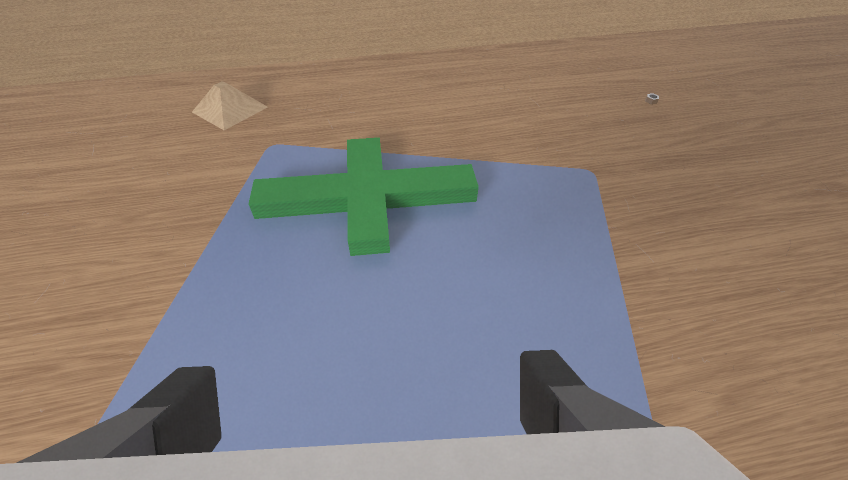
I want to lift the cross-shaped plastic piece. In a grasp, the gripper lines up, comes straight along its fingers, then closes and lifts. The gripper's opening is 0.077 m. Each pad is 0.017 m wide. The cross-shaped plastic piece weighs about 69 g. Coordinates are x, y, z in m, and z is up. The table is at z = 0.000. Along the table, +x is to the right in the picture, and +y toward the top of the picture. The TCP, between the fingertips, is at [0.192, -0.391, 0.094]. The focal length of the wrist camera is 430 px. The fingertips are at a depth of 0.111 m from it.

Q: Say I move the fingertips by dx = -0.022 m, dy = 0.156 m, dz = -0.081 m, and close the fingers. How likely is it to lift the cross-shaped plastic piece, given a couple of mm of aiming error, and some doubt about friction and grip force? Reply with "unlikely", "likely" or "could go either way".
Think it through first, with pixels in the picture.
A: Open fingertips: [307, 208] and [427, 204]
Their height above the table: 0.013 m
Way in: clear.
The fingers overlap it by 0.011 m from their tips.
Width at the pads: 0.025 m
Once gripped, the pads press on it about 5° from head-on.
Weight: about 69 g
Center of mass: [366, 190]
The pads can hold that.
Answer: likely
